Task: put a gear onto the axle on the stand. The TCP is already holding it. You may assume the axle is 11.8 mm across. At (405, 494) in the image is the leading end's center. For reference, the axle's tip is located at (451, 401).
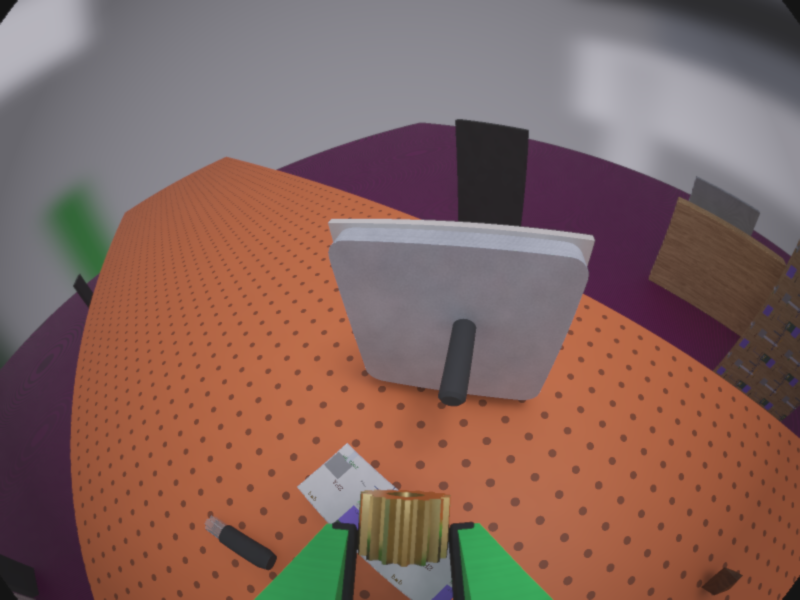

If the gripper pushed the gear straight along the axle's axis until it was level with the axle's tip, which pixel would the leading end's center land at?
(433, 386)
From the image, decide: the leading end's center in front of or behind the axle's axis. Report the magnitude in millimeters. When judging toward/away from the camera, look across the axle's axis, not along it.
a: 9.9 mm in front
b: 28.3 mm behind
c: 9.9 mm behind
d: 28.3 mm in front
a
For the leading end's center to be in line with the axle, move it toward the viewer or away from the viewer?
Away
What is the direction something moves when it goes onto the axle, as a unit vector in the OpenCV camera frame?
[0.26, -0.68, 0.69]
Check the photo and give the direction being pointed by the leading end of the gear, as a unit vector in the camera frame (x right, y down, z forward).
[0.05, -0.87, 0.50]
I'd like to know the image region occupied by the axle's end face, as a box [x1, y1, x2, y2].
[440, 396, 461, 406]
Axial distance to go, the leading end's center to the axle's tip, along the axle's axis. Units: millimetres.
42.5 mm
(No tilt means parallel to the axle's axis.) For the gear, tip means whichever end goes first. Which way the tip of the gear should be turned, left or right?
It should be turned to the right.
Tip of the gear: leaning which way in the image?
Left
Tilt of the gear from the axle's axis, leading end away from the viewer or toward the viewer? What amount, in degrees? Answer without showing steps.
15.9° toward
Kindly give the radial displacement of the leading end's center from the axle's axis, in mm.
12.8
